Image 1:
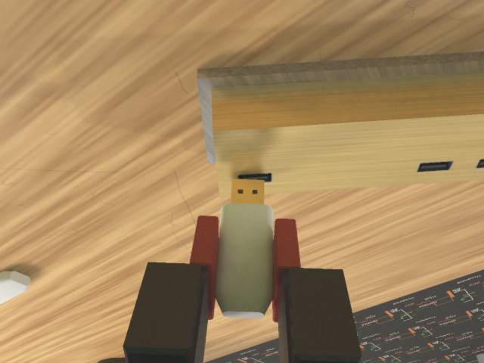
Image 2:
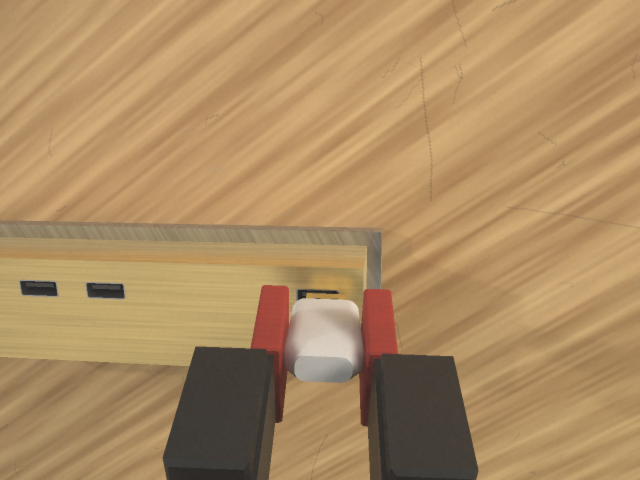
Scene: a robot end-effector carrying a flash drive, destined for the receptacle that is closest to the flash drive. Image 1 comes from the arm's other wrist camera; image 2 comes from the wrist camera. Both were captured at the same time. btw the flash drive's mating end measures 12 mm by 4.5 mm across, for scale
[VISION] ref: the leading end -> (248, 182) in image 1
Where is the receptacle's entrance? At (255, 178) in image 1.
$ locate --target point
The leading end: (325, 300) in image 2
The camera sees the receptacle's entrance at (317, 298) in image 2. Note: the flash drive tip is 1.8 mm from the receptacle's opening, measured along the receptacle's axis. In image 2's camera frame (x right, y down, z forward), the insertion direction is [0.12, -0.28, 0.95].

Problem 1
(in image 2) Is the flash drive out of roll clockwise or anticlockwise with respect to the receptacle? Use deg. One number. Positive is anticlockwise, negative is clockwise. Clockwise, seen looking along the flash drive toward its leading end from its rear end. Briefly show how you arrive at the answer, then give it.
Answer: Across its leading end, its midline runs from (306, 299) to (345, 301)
Matched to the receptacle, that would run from (306, 300) to (345, 300)
So it's rolled about 2° clockwise
=> -2
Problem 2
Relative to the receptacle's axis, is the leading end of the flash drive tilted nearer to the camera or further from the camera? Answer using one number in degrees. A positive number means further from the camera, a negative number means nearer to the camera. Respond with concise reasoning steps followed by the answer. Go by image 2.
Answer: Leading end at (325, 300)
50 mm back along its center line: (323, 368)
If it were straight, that would be at (301, 385)
The difference has a component of 21.9 px nearer to the camera
At about 3.97 px/mm, that's 21.9 / 3.97 = 5.5 mm
Its rear end leans asin(5.5 / 50) = 6° that way, so its leading end points further from the camera
=> 6
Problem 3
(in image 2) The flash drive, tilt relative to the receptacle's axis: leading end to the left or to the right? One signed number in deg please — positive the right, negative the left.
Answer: -4
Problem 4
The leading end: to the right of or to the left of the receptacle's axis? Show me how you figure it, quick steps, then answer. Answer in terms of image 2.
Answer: Leading end at (325, 300), receptacle at (317, 298)
Gap along the axis ≈ 1.8 mm
Pushed straight in, it lands at (326, 298)
Its miss has a component of 8.8 px to the right
Scale that way ≈ 3.26 px/mm
Offset = 8.8 / 3.26 = 2.7 mm
=> Right
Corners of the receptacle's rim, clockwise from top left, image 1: (238, 175), (271, 173), (271, 181), (239, 183)
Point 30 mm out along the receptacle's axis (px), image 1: (262, 246)
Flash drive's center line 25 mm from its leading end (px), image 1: (245, 242)
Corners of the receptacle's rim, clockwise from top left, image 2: (297, 289), (337, 291), (337, 306), (297, 304)
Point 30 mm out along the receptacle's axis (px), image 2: (303, 341)
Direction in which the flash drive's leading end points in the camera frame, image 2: [0.02, -0.20, 0.98]
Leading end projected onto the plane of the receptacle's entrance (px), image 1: (247, 178)
